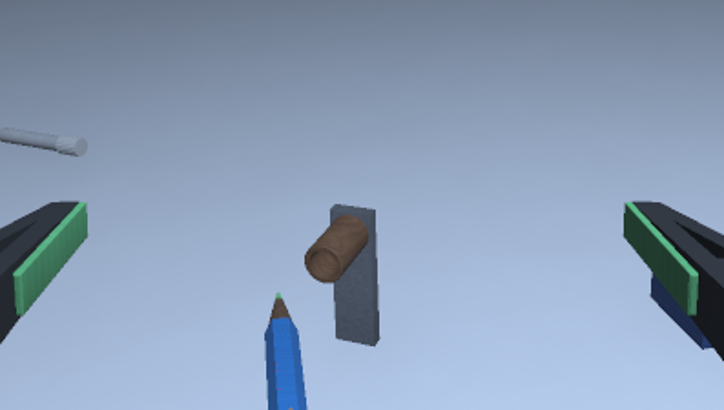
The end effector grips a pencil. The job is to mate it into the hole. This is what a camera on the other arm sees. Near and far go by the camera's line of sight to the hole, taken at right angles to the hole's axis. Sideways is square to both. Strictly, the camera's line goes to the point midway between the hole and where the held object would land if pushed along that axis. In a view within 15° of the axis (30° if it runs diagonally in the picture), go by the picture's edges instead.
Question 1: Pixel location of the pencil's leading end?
(278, 293)
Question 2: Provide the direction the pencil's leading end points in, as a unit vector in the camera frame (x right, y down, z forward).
[-0.12, -0.22, 0.97]
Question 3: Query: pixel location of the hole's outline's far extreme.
(315, 274)
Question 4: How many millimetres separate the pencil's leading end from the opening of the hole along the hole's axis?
30.6 mm
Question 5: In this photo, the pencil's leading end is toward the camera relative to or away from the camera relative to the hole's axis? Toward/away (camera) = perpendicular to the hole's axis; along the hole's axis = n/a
Toward
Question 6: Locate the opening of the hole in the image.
(323, 264)
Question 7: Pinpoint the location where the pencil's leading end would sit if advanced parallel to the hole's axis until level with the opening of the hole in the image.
(316, 250)
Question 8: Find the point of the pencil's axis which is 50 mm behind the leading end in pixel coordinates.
(285, 378)
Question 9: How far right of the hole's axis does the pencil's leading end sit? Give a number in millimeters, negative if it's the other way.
-5.2
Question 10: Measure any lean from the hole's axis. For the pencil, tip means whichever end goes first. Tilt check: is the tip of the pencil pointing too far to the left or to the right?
left
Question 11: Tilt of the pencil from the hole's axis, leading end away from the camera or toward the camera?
Away
